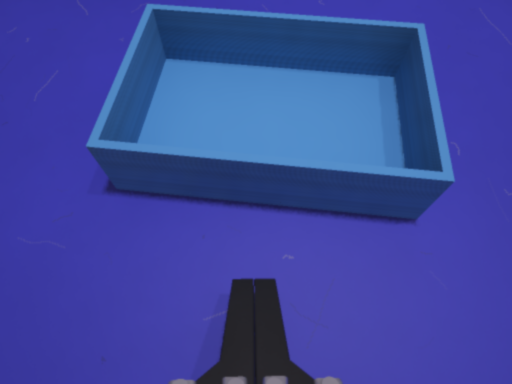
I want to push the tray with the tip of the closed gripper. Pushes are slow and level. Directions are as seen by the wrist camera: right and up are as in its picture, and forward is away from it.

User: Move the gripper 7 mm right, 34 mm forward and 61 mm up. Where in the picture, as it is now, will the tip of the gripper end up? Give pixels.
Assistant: [268, 152]

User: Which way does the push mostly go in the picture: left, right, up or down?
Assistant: up

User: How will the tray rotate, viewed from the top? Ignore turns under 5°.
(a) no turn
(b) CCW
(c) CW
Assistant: a

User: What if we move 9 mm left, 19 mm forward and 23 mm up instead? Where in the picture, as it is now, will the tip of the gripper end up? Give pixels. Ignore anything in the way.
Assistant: [235, 231]

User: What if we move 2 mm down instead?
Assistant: [254, 298]

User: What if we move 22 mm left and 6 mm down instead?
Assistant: [200, 307]
